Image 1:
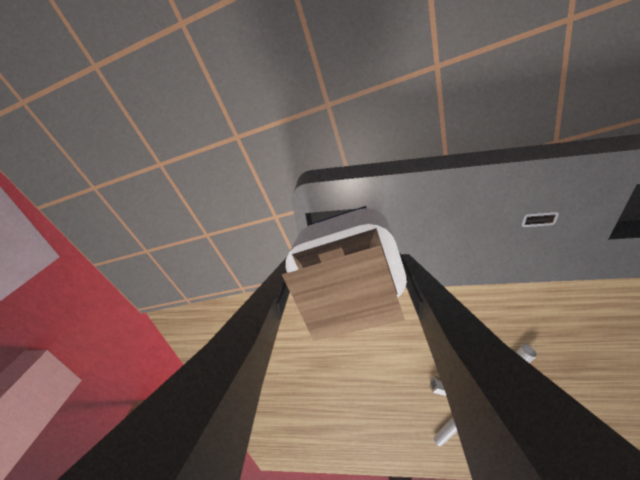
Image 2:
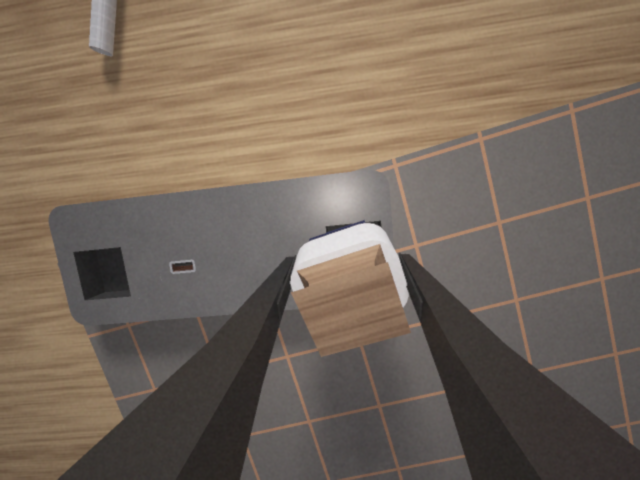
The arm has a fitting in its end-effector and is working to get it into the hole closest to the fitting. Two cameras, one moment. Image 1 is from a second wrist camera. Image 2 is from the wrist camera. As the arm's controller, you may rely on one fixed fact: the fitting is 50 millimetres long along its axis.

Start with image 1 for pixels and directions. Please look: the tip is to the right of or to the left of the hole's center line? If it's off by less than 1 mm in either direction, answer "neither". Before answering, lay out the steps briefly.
Tip at [346, 239], hole at [336, 234]
Gap along the axis ≈ 5.1 mm
Pushed straight in, it lands at [346, 234]
Its miss has a component of 10.2 px to the right
Scale that way ≈ 1.96 px/mm
Offset = 10.2 / 1.96 = 5.2 mm
=> Right
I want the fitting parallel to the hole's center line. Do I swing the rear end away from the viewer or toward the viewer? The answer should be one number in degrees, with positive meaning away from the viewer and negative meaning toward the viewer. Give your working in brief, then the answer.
Tip at [346, 239]
50 mm back along its center line: [344, 296]
If it were straight, that would be at [346, 321]
The difference has a component of 21.5 px toward the viewer
At about 2.0 px/mm, that's 21.5 / 2.0 = 10.8 mm
Its rear end leans asin(10.8 / 50) = 12° that way, so its tip points away from the viewer
=> +12
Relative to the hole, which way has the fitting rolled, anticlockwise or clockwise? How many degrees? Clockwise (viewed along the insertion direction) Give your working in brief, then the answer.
Across its tip, its midline runs from [321, 247] to [373, 231]
Matched to the hole, that would run from [320, 241] to [374, 237]
So it's rolled about 14° anticlockwise
=> Anticlockwise, 14°
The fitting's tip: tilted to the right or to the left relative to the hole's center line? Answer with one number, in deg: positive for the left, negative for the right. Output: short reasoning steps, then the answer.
Tip at [346, 239]
50 mm back along its center line: [344, 296]
If it were straight, that would be at [346, 321]
The difference has a component of 3.7 px to the left
At about 2.94 px/mm, that's 3.7 / 2.94 = 1.3 mm
Its rear end leans asin(1.3 / 50) = 1° that way, so its tip points to the right
=> -1
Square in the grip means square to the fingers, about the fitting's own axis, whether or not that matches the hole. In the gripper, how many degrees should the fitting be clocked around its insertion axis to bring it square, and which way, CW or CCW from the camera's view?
17° CW
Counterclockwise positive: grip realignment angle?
-17°
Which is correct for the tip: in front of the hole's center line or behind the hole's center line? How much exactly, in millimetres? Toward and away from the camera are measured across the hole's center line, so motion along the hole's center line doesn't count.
In front, 0.6 mm
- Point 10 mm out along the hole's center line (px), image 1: [336, 246]
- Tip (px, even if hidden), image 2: [345, 253]
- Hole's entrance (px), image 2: [355, 250]
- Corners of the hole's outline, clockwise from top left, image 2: [325, 226], [381, 220], [385, 274], [331, 279]
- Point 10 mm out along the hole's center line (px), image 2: [356, 254]
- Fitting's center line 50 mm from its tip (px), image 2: [352, 312]
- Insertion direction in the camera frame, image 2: [0.07, -0.15, 0.99]
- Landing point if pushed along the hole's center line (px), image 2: [345, 251]
